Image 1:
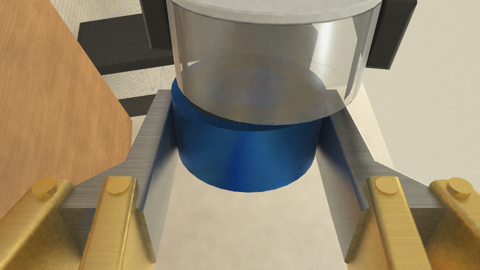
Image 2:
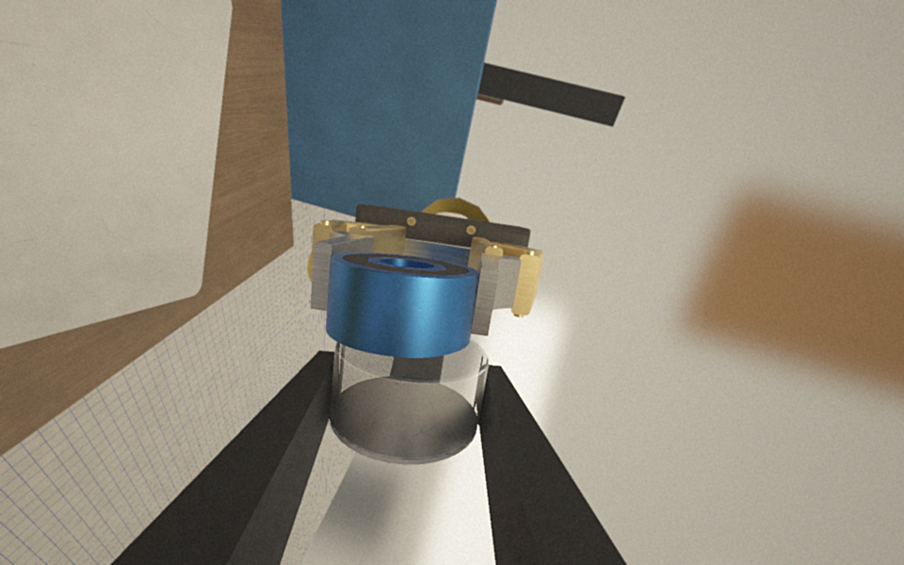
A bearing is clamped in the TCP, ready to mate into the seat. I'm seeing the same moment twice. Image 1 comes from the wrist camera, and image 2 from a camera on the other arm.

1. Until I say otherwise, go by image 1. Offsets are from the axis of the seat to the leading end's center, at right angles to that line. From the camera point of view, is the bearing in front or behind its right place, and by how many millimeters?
Behind, 2.5 mm

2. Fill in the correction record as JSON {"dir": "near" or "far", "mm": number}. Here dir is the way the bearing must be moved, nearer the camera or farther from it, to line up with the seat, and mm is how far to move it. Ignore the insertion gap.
{"dir": "near", "mm": 2.5}

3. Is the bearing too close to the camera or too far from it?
Too far

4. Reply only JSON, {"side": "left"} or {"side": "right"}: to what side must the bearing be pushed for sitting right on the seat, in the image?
{"side": "right"}

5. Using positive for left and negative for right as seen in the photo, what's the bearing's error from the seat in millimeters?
+5.0 mm

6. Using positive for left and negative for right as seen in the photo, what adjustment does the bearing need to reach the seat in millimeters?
-5.0 mm
